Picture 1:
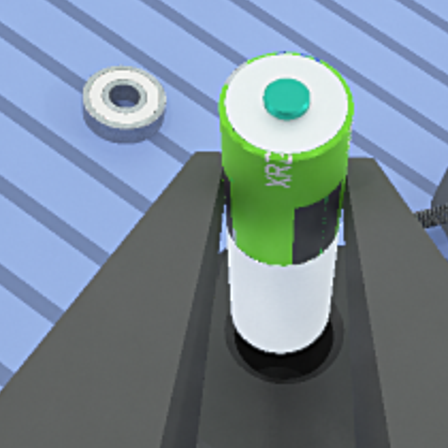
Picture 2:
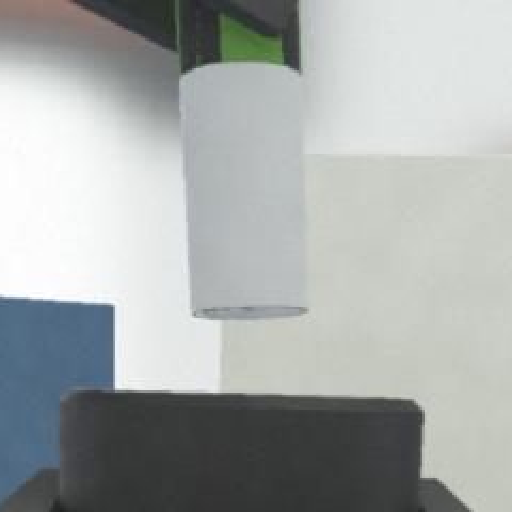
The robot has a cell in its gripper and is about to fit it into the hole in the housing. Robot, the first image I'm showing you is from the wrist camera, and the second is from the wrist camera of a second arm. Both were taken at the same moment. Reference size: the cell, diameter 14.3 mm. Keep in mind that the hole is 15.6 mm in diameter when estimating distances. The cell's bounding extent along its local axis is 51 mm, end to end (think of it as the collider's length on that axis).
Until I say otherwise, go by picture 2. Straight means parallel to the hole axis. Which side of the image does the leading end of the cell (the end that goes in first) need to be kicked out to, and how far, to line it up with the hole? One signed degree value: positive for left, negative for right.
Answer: 3°
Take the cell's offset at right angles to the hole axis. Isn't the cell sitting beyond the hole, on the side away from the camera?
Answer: Yes
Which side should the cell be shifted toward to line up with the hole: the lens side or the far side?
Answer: the lens side
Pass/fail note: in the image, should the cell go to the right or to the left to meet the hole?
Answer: To the right
